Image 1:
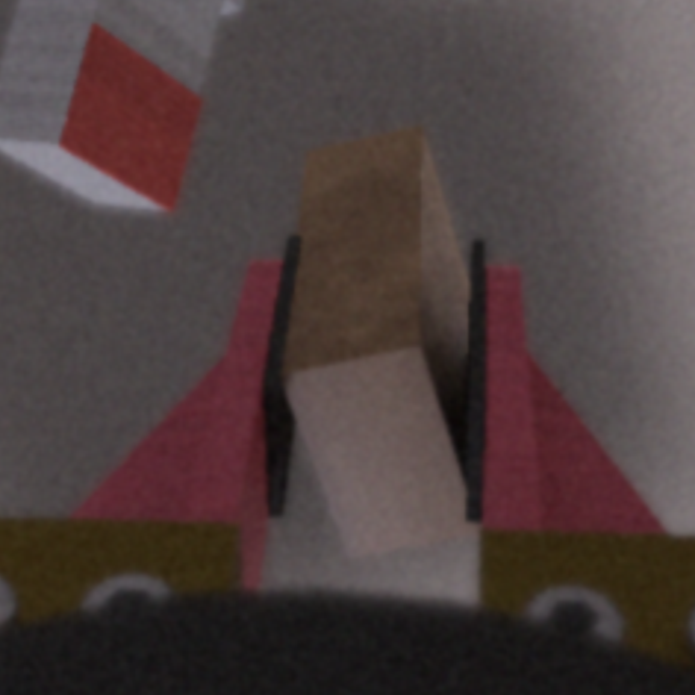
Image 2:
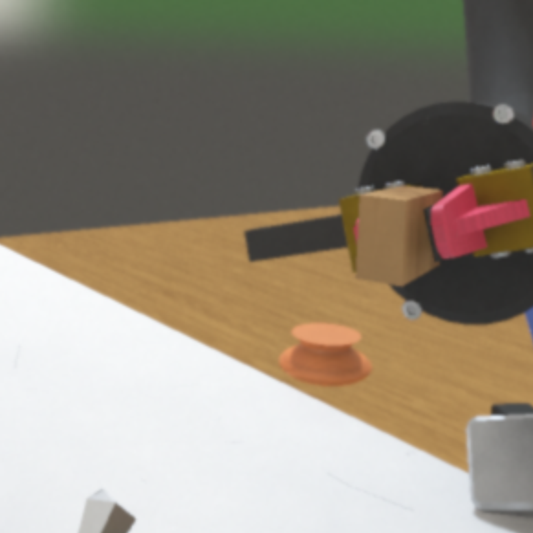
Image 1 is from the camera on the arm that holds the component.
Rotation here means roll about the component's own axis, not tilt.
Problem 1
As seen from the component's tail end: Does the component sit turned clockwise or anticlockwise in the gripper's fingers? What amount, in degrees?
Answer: Anticlockwise, 15°
